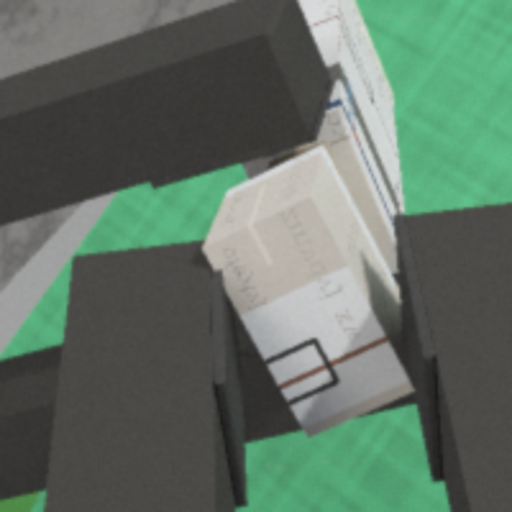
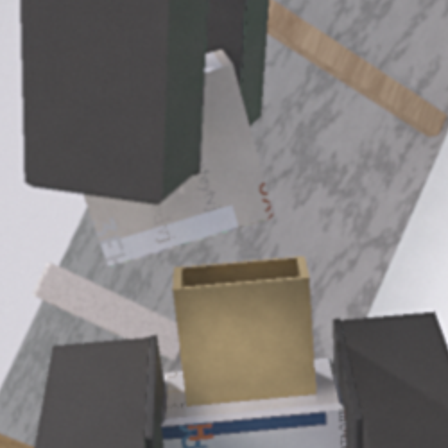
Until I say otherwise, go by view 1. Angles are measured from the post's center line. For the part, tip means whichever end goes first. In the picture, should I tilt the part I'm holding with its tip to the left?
Yes
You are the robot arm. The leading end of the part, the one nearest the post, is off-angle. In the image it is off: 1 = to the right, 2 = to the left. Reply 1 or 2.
1
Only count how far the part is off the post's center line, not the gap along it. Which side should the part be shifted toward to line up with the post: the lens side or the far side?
the far side
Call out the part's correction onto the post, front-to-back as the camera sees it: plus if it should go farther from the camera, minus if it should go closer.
+6.0 mm
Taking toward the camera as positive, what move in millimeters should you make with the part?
-6.0 mm
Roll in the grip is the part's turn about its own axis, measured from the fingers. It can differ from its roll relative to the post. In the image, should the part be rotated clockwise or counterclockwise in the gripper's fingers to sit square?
clockwise
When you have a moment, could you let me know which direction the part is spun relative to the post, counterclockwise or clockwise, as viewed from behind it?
Counterclockwise
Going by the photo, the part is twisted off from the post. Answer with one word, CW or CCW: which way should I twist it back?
CW
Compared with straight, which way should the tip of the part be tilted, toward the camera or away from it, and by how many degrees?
Toward the camera, 10°
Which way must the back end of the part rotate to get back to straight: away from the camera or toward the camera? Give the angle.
Away from the camera, 10°
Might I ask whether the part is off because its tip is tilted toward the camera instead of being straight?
No
